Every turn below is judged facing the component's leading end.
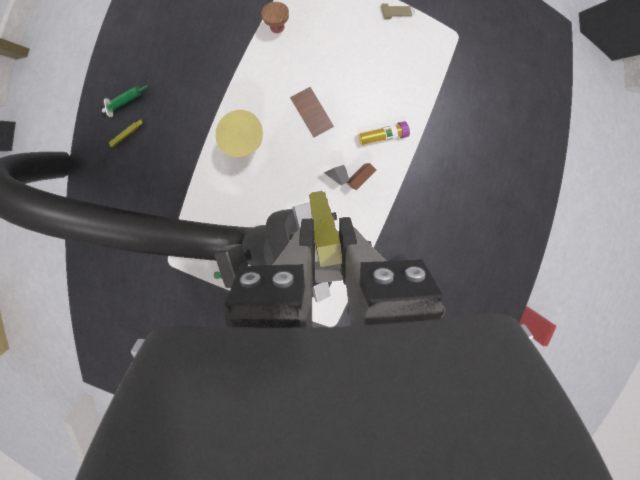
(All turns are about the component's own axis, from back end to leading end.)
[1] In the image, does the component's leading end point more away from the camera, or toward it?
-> Away
